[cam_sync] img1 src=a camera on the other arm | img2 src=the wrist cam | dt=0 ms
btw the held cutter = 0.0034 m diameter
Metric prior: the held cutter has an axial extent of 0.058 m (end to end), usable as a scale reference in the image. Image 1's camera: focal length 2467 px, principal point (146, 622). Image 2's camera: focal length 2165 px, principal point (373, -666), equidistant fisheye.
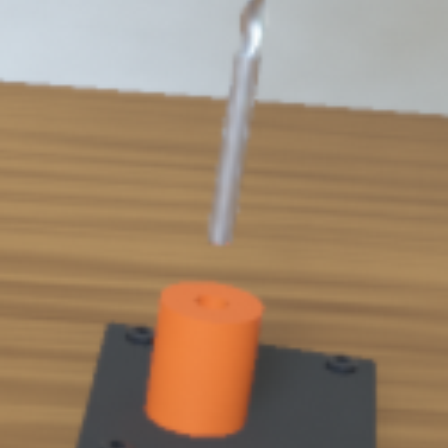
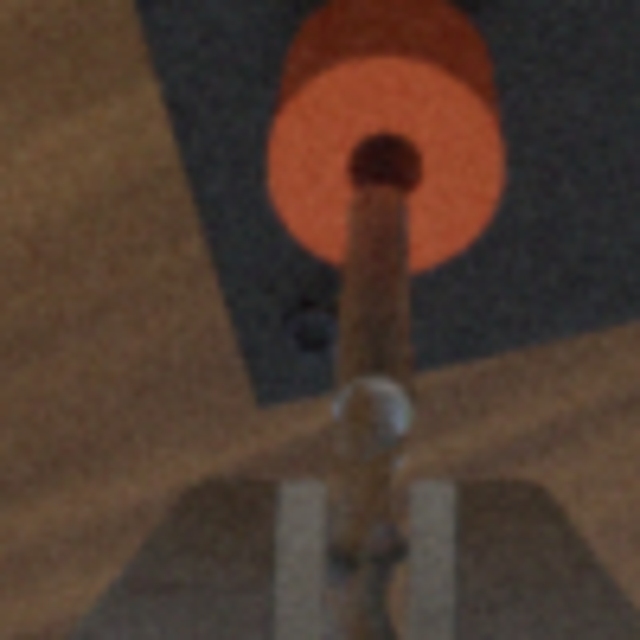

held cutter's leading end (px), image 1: (219, 242)
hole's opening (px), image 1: (211, 302)
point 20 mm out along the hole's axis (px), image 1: (232, 161)
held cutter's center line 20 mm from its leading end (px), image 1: (241, 98)
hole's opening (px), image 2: (385, 167)
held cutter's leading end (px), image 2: (377, 211)
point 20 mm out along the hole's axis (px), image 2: (379, 298)
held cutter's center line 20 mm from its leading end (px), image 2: (374, 359)
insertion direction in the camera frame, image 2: [0.02, 0.04, 1.00]
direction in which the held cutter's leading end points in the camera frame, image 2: [0.01, 0.04, 1.00]
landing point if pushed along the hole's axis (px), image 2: (380, 161)
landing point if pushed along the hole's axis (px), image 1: (210, 300)
